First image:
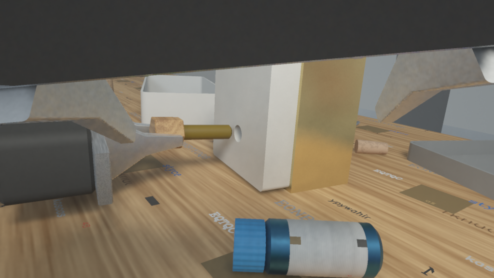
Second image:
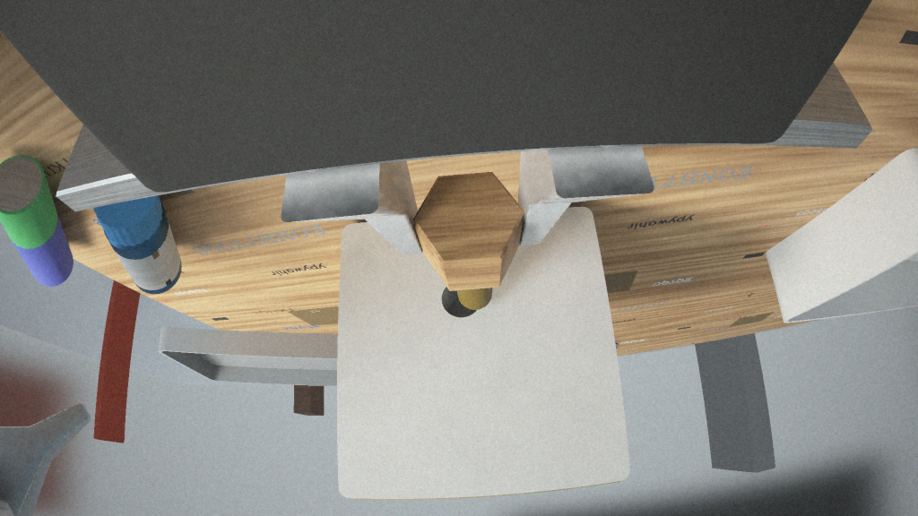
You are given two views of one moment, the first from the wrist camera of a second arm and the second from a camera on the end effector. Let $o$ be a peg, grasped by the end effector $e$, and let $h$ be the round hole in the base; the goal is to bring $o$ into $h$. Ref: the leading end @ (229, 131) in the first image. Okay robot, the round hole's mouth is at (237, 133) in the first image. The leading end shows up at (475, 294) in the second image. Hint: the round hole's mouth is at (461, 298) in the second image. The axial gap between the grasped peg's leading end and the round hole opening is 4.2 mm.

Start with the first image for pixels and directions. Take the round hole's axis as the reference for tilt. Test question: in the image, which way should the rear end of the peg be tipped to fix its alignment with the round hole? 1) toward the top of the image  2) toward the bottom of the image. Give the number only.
2
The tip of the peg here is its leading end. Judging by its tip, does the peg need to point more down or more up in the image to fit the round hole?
up
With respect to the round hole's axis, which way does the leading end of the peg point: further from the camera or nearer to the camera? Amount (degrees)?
Further, 1°
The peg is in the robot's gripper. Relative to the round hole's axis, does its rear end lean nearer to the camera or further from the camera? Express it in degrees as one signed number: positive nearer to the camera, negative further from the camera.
1
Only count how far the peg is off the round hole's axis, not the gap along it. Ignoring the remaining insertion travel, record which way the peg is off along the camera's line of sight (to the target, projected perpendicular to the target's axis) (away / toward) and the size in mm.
Away, 4.0 mm
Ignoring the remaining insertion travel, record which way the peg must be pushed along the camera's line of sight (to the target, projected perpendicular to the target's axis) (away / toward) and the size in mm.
Toward, 4.0 mm
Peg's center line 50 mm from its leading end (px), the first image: (158, 132)
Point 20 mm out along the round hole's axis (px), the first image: (211, 135)
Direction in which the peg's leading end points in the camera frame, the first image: [0.88, -0.02, 0.47]
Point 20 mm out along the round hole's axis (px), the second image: (457, 274)
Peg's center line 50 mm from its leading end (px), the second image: (469, 223)
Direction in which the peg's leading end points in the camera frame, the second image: [0.06, 0.35, 0.94]
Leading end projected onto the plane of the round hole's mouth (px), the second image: (475, 298)
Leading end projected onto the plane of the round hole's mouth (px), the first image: (235, 131)
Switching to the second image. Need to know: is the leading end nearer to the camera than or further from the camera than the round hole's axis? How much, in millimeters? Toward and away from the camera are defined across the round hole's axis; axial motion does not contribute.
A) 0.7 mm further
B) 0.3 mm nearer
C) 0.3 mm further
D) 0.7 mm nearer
D
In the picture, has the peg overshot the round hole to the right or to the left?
It has overshot to the right.
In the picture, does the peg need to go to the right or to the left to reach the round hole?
It needs to go to the left.
